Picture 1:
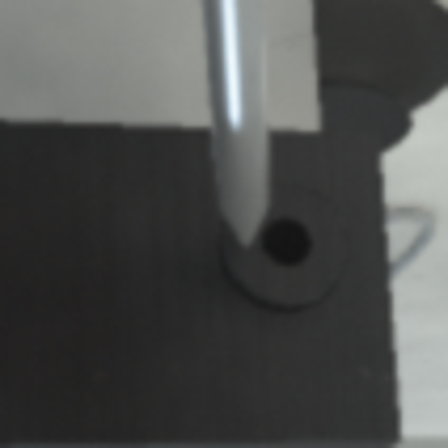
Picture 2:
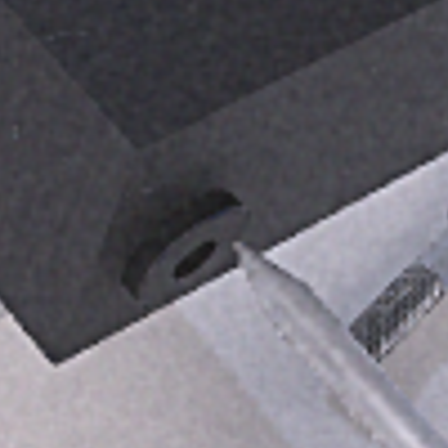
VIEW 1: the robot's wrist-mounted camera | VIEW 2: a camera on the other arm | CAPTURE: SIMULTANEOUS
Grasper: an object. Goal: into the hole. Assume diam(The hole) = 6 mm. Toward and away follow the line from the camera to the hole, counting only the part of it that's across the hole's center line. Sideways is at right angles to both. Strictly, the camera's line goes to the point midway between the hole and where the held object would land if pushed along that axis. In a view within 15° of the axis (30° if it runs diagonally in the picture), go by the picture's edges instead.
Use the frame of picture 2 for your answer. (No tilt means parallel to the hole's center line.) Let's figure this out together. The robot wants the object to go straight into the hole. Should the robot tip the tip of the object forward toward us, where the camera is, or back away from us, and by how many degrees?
Back away from us, 17 degrees.
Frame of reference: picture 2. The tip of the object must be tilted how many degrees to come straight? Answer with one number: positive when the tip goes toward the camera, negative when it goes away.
-17°
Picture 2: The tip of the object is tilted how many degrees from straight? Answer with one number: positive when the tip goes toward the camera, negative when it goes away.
+17°
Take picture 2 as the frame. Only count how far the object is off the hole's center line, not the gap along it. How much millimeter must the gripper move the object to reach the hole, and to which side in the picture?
4 mm to the left
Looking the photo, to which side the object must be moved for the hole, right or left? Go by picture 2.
Left
